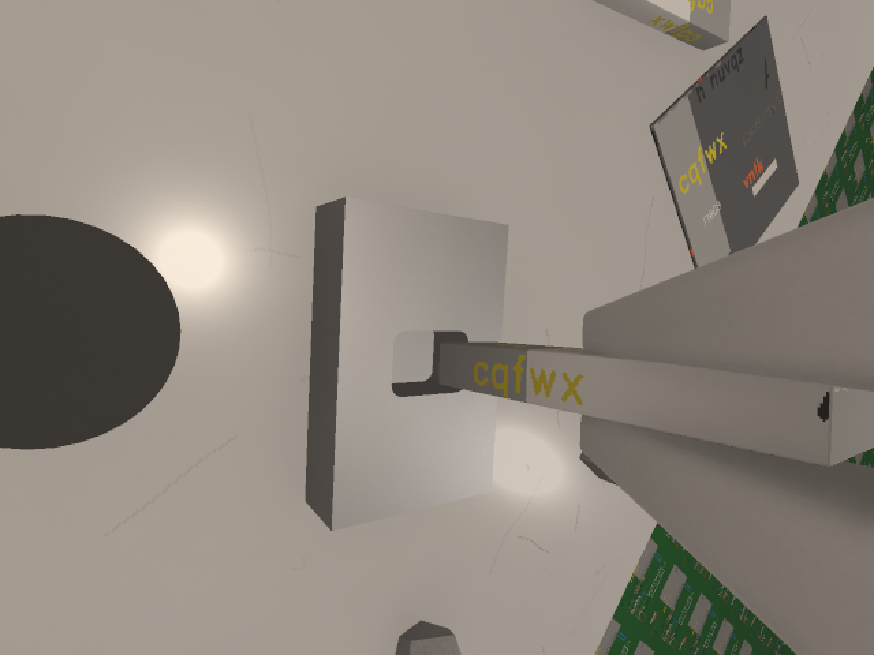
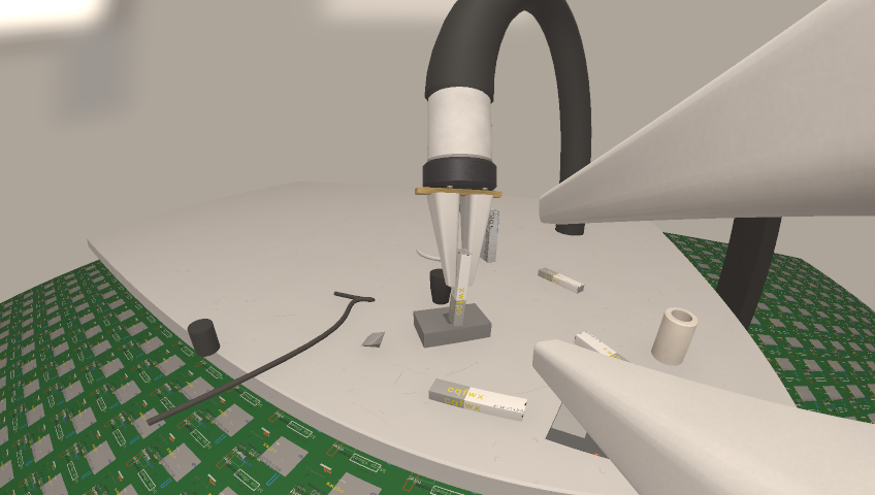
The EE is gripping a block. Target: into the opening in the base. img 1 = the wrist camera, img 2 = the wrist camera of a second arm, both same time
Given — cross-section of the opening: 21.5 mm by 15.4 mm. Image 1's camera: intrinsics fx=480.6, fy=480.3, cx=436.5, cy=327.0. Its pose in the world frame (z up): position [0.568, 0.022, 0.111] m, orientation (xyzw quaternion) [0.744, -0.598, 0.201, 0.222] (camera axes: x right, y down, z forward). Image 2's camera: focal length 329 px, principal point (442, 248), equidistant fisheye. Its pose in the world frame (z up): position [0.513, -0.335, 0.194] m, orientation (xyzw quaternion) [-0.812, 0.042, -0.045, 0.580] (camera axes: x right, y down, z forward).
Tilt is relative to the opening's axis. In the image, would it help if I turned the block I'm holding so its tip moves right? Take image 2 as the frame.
Yes
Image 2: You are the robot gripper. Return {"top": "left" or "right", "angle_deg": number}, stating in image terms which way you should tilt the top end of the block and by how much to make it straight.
{"top": "left", "angle_deg": 3}
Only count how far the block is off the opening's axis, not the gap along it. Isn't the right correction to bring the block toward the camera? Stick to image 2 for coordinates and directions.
No
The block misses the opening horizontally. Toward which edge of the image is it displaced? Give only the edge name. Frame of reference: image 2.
right
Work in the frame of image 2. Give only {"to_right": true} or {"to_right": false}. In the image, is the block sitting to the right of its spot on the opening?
{"to_right": true}
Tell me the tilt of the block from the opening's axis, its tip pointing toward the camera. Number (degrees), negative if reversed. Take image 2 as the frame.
1
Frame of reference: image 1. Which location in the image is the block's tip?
(465, 362)
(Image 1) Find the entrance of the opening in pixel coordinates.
(431, 363)
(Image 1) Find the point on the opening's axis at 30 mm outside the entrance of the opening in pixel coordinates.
(520, 386)
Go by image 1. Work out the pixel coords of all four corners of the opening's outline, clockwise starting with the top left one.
(394, 330), (469, 331), (465, 391), (390, 398)
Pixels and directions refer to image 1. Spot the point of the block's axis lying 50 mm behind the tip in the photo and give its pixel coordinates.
(653, 387)
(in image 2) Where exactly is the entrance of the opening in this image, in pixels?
(452, 317)
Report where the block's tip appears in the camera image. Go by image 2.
(455, 322)
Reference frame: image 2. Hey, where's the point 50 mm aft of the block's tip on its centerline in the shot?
(460, 277)
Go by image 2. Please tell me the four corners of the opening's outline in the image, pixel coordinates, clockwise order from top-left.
(442, 313), (455, 311), (462, 322), (448, 324)
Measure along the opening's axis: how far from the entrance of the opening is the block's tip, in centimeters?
0.05 cm
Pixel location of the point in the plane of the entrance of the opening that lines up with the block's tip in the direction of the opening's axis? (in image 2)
(455, 322)
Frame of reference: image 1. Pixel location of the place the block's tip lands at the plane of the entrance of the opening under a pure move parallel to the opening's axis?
(464, 361)
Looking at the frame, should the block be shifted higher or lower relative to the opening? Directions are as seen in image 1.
Lower
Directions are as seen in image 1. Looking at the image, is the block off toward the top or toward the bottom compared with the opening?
It's off toward the top of the image.
